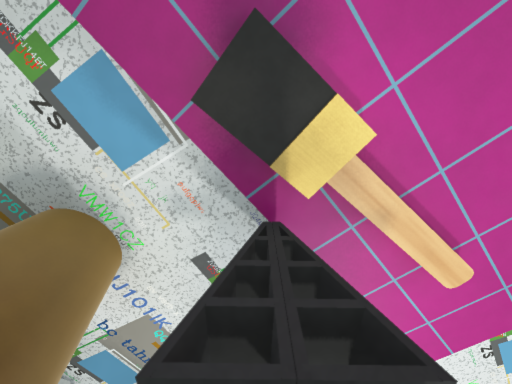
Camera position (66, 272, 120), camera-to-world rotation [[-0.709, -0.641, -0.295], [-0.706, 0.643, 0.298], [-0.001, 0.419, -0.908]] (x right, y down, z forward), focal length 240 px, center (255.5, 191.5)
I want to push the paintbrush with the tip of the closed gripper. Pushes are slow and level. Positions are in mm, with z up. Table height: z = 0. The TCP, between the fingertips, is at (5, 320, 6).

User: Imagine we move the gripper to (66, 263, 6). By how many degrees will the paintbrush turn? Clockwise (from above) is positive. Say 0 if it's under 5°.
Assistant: 21

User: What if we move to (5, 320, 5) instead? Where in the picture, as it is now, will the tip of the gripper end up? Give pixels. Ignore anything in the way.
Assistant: (271, 229)

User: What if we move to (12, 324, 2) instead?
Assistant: (259, 223)

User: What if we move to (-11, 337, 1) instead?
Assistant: (269, 256)

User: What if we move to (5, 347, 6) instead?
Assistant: (239, 256)
